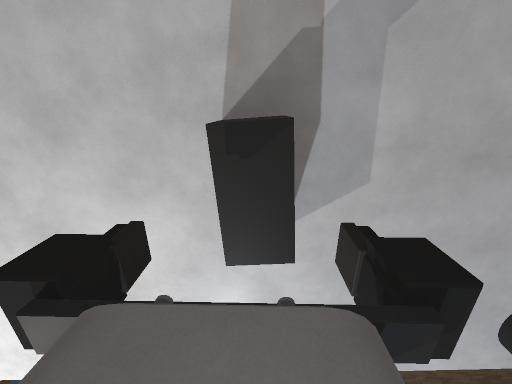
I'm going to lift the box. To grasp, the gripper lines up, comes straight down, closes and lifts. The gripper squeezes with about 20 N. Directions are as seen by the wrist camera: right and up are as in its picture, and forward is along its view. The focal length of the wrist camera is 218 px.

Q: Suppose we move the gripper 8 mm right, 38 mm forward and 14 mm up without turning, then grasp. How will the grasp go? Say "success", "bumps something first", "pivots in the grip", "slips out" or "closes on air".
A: closes on air
